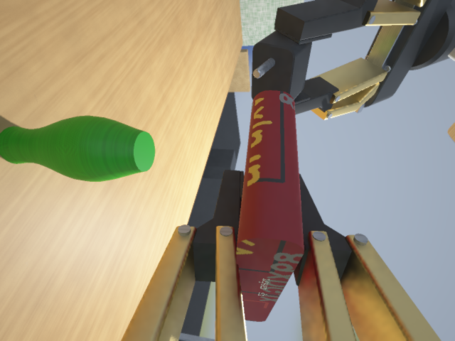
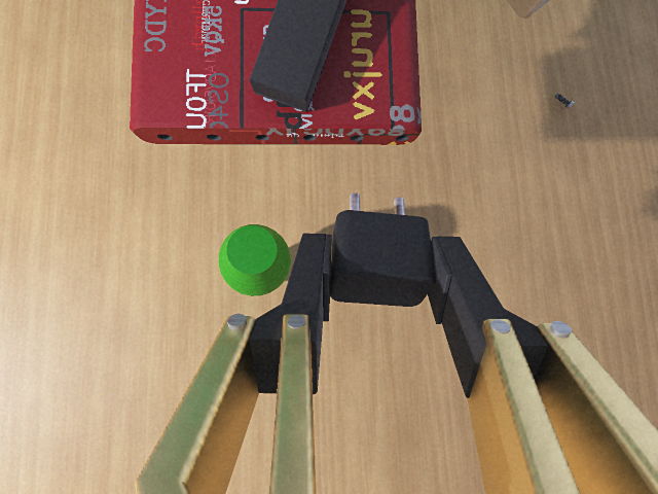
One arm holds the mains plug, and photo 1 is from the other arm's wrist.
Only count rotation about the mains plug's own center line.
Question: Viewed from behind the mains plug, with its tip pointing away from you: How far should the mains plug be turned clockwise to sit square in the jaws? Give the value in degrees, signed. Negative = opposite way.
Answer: -7
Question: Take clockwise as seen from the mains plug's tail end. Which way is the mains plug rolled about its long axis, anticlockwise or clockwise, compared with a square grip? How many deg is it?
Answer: Clockwise, 7°
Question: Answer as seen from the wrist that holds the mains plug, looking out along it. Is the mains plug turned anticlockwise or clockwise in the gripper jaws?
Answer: Clockwise
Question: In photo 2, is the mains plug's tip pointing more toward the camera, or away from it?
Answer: Away
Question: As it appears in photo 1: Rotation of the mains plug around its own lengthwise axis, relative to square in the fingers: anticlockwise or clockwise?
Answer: Anticlockwise
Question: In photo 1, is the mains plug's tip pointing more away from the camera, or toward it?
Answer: Toward
